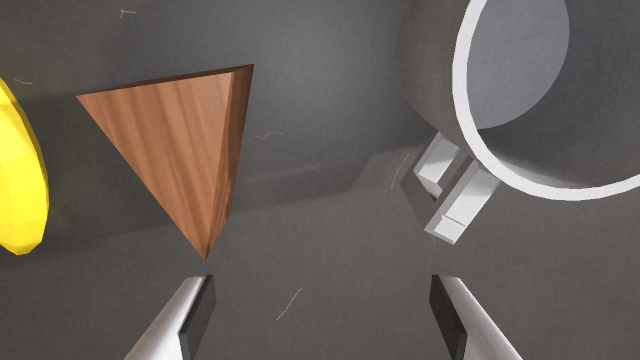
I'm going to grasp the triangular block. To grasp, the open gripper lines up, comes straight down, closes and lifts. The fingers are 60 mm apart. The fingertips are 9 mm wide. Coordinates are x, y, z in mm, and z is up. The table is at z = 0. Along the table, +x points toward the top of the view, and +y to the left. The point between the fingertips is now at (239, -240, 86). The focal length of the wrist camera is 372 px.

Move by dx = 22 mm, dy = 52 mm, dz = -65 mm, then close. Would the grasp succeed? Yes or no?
Yes

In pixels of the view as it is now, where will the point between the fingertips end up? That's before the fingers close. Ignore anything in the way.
(200, 147)

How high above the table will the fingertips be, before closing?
20 mm
